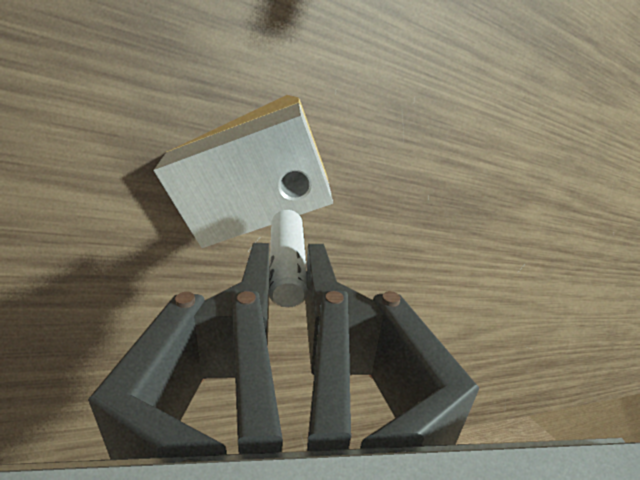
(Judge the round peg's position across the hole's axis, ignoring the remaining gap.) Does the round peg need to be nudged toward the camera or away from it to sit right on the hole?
Toward it
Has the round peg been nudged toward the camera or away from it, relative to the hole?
Away from it
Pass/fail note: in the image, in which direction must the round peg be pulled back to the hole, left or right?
Right
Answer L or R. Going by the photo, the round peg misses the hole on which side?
L
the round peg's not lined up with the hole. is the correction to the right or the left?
to the right
